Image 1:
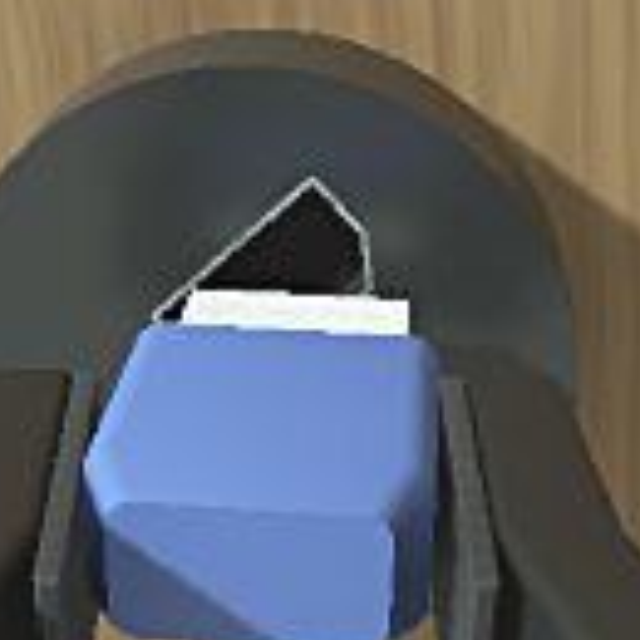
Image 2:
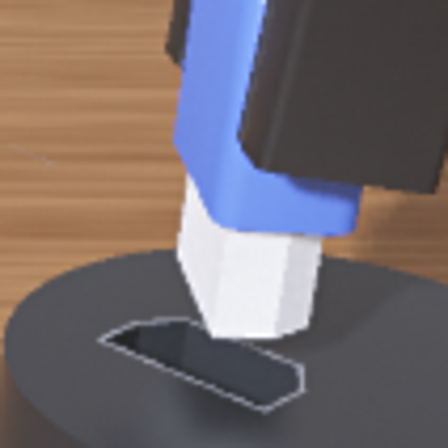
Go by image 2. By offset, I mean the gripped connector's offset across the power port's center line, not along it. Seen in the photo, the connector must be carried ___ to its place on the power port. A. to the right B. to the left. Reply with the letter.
B
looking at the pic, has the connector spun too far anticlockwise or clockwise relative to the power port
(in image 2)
clockwise
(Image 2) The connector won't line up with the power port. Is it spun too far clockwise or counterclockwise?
It's spun 44.3° too far clockwise.
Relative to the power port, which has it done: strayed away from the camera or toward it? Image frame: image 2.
away
